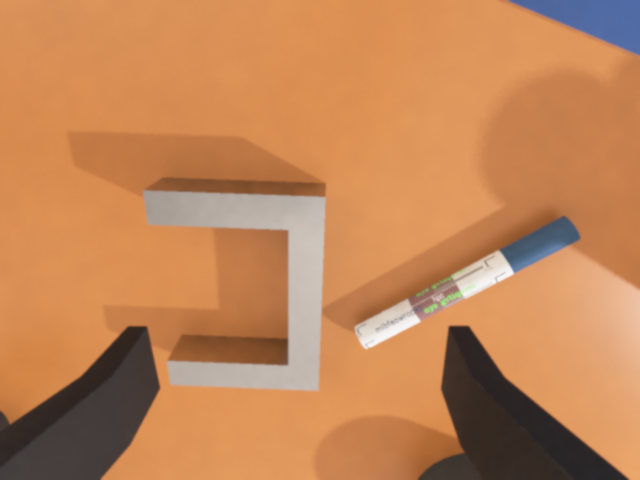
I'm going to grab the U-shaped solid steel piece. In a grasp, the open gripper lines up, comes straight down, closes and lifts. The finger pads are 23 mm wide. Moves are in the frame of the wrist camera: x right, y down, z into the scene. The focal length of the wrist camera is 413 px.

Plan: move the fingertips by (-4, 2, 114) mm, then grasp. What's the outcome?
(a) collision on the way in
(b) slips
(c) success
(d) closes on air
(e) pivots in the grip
d
